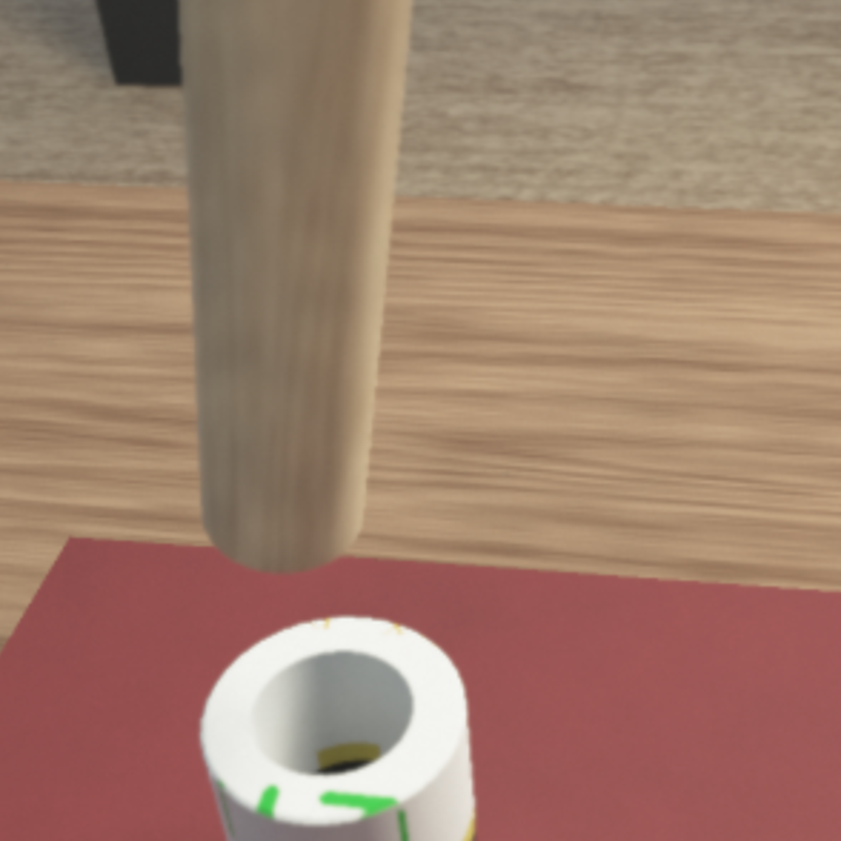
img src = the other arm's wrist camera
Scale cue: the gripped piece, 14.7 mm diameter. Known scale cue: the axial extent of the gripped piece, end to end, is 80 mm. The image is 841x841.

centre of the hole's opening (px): (332, 710)
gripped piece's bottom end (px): (283, 510)
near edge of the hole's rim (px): (344, 774)
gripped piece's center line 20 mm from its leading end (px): (287, 348)
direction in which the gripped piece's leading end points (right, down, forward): [-0.12, 0.69, 0.72]
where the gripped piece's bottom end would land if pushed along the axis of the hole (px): (321, 717)
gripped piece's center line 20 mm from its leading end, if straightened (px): (248, 326)
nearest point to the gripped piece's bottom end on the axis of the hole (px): (296, 503)
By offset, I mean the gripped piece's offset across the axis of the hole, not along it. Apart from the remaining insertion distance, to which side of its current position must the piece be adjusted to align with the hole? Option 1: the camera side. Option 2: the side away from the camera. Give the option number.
2
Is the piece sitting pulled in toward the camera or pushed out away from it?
Pulled in toward the camera, 1 mm.
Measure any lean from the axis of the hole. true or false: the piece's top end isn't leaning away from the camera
true
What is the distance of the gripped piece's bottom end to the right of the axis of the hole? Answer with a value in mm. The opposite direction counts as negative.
-1
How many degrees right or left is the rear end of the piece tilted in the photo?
7.8° right.
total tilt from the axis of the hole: 12.9°
